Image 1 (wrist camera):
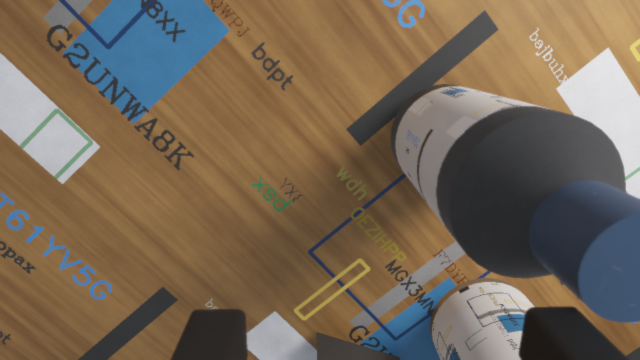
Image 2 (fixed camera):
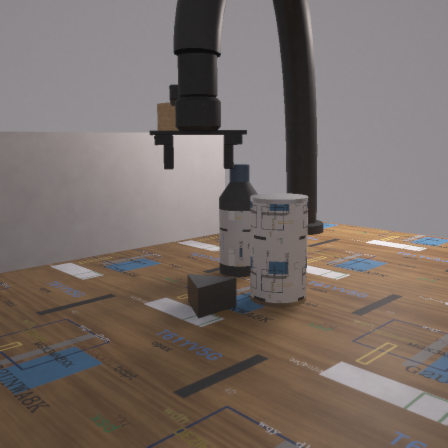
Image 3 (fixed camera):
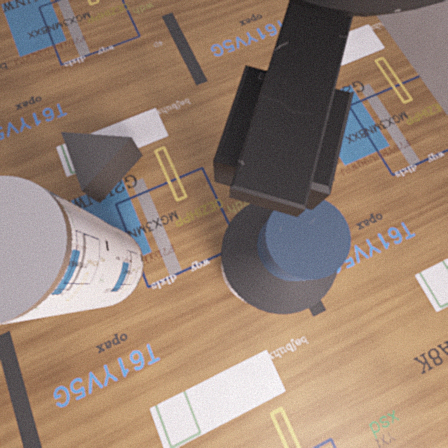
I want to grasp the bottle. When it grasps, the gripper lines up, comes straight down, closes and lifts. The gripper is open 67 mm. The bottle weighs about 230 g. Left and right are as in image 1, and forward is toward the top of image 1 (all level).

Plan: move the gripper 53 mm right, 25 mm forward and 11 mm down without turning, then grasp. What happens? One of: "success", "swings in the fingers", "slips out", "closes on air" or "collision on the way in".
success

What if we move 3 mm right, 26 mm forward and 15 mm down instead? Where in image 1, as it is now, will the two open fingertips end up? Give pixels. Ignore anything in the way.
(261, 209) and (516, 209)

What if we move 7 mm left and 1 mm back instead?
(219, 337) and (491, 334)
